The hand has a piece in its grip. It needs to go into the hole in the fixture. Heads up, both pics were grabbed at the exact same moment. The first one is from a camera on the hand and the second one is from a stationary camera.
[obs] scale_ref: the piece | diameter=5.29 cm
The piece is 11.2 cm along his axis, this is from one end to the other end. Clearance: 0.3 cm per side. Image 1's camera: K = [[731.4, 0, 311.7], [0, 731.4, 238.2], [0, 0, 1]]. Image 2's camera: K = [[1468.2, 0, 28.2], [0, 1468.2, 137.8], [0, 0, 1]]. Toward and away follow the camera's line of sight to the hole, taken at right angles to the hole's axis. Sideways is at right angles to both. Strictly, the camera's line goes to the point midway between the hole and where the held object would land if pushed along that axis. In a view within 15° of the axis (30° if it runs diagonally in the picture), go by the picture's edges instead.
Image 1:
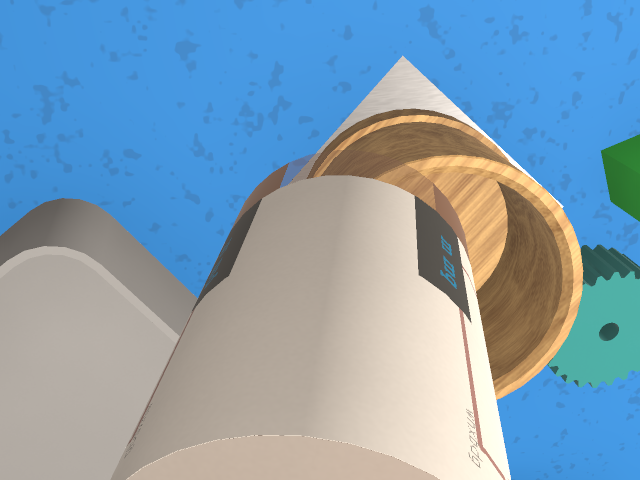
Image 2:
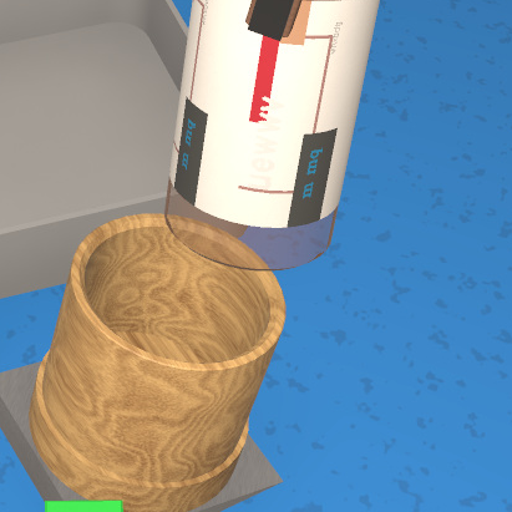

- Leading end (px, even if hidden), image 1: [347, 258]
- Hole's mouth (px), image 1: [446, 291]
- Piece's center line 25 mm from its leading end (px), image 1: [339, 317]
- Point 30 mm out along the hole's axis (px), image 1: [474, 344]
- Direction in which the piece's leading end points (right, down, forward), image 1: [0.11, -0.44, 0.89]
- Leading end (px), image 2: [246, 227]
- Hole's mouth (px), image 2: [179, 286]
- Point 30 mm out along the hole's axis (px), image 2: [201, 215]
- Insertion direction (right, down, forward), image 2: [-0.16, 0.77, 0.62]
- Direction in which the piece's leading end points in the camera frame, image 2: [-0.07, 0.87, 0.48]
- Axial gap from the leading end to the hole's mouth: 1.13 cm
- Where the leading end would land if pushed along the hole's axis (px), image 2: [237, 253]
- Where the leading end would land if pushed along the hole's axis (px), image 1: [344, 243]
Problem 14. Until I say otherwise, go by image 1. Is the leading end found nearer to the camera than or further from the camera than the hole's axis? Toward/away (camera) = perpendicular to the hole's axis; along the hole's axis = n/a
Nearer
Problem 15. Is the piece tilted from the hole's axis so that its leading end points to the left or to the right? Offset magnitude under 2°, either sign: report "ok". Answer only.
Right
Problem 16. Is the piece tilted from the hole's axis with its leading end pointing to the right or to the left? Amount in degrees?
10° right
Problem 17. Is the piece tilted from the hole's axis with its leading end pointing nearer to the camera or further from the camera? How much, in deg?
5° nearer
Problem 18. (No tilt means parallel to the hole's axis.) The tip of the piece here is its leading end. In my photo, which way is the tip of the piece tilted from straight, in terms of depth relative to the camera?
Toward the camera
